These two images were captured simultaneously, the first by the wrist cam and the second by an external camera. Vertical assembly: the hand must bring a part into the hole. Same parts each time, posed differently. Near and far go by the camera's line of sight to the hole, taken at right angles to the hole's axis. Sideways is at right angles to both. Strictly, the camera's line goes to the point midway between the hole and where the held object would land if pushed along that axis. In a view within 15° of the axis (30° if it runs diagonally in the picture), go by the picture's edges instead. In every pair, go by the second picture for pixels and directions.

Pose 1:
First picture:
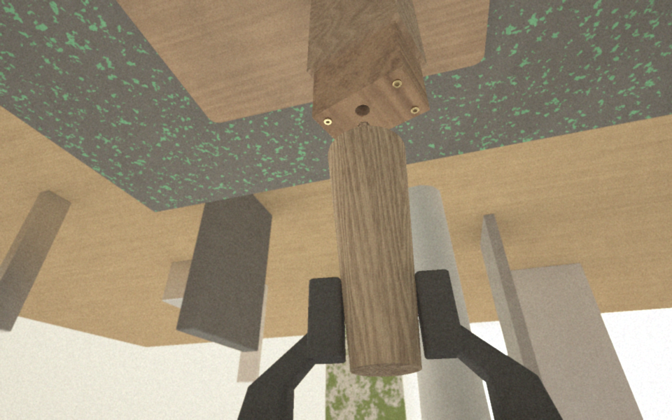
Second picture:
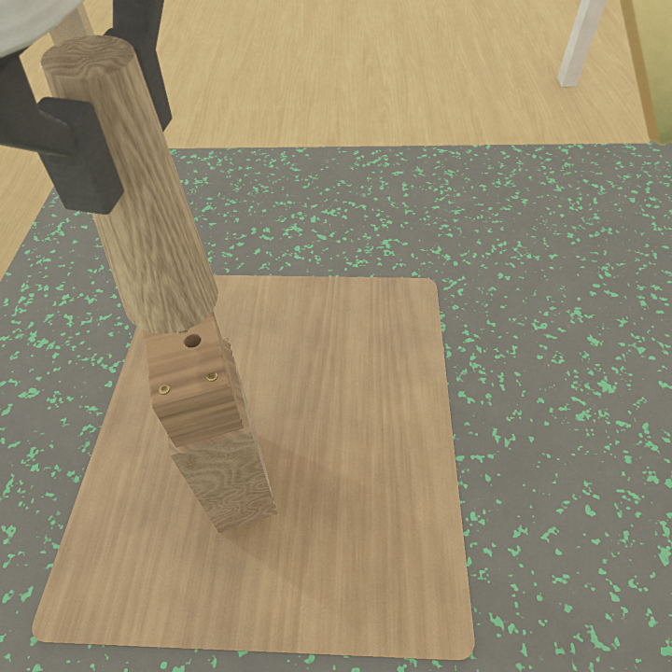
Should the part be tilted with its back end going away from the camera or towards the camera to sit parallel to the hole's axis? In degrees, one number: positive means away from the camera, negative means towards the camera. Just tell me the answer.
3
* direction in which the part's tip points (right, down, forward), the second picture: [-0.03, 0.59, 0.81]

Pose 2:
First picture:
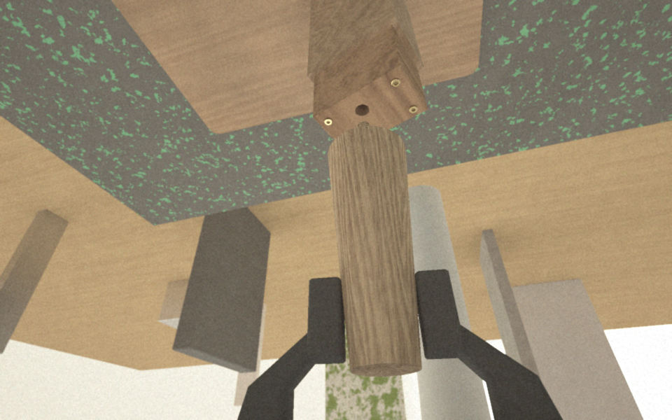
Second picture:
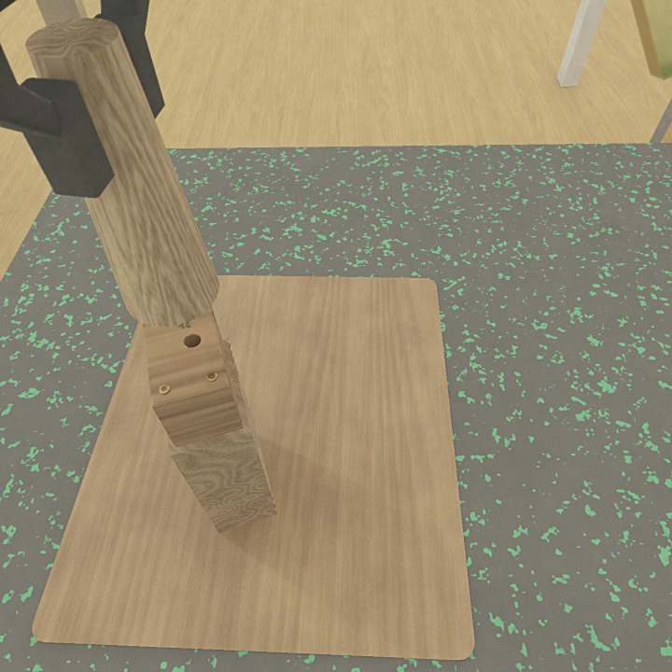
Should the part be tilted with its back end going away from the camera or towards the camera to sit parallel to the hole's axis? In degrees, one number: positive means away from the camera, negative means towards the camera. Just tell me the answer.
0
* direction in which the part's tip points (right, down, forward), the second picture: [0.02, 0.61, 0.79]
